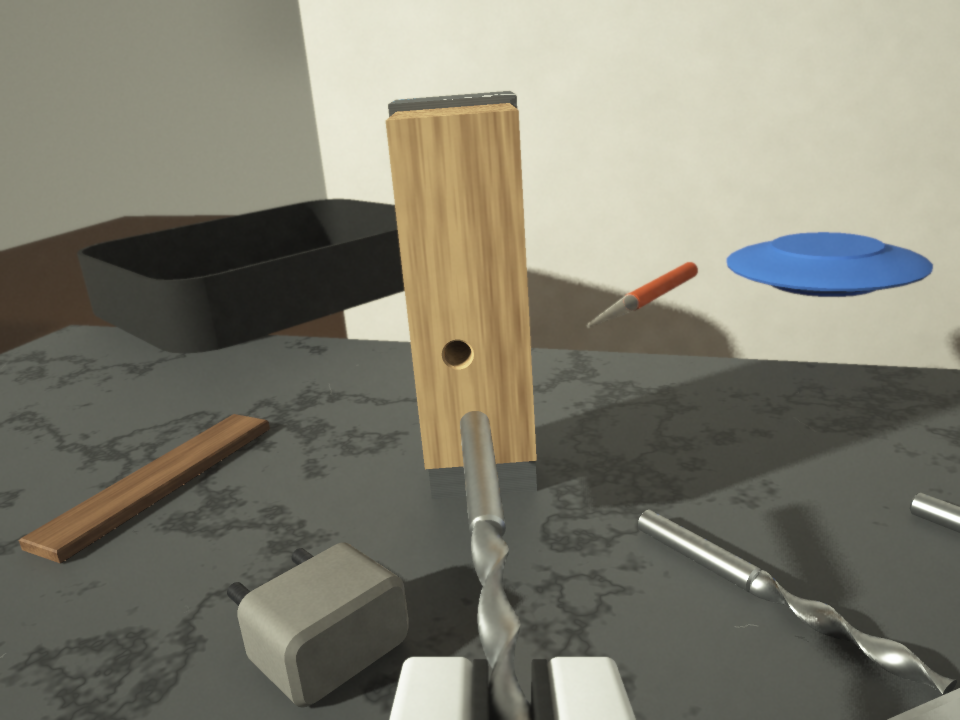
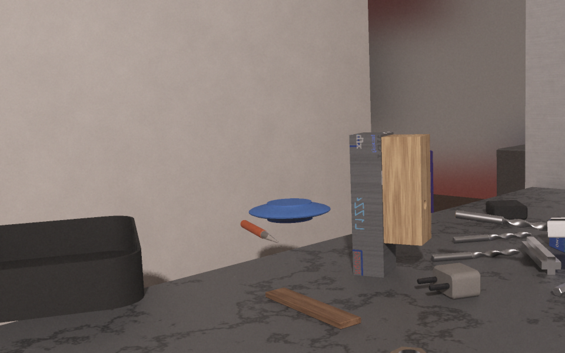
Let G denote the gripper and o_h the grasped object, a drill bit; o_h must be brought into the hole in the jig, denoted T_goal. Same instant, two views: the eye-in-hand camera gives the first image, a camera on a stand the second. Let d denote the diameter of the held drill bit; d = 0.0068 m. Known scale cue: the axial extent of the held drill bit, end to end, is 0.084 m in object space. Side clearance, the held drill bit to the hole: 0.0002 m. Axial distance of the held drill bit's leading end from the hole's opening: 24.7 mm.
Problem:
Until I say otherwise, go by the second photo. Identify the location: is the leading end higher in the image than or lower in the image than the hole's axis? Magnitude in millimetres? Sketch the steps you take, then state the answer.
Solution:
Leading end at [455, 214], hole at [425, 204]
Gap along the axis ≈ 24.7 mm
Pushed straight in, it lands at [426, 212]
Its miss has a component of 7.9 px down in the image
Scale that way ≈ 1.18 px/mm
Offset = 7.9 / 1.18 = 6.7 mm
Answer: Lower, 6.7 mm
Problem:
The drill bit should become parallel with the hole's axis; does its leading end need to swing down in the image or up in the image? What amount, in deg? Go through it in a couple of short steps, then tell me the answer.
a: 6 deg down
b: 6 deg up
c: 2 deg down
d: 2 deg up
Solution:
Leading end at [455, 214]
50 mm back along its center line: [518, 223]
If it were straight, that would be at [519, 216]
The difference has a component of 6.3 px down in the image
At about 1.25 px/mm, that's 6.3 / 1.25 = 5.0 mm
Its back end leans asin(5.0 / 50) = 6° that way, so its leading end points up in the image
Answer: a
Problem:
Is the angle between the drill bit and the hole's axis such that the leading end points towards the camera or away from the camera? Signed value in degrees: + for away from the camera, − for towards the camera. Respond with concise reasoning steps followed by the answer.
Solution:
If it were straight, the drill bit would be seen about 78° from end-on
It's seen about 81° from end-on
Its back end leans 81 - 78 = 3° away from the camera, so its leading end points towards the camera
Answer: -3
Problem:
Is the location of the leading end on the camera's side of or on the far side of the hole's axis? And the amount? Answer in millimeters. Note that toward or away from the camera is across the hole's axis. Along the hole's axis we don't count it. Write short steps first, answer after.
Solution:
The second photo: leading end at [455, 214], hole at [425, 204]
The first photo: leading end at [474, 421], hole at [457, 354]
Let g be the gap along the axis, d the offset away from the second photo's camera, and s the offset downward in the second photo
s ≈ 6.7 mm
In the second photo it looks 25.0 mm out along the axis: 0.97 g + 0.26 d = 25.0
In the first photo it looks 3.8 mm across the axis (right is positive): 0.99 d - 0.1 s = 3.8
Solving: g = 24.6 mm, d = 4.5 mm
Answer: Far side, 4.5 mm
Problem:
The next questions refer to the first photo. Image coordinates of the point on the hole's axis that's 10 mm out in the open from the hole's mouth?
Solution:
[457, 369]
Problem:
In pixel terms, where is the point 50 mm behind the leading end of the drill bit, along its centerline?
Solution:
[493, 578]
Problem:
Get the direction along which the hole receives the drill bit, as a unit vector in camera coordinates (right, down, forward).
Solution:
[-0.03, -0.37, 0.93]
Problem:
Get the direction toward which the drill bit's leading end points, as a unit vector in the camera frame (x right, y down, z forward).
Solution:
[-0.07, -0.46, 0.88]
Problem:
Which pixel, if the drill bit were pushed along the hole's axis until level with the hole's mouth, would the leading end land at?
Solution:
[472, 379]
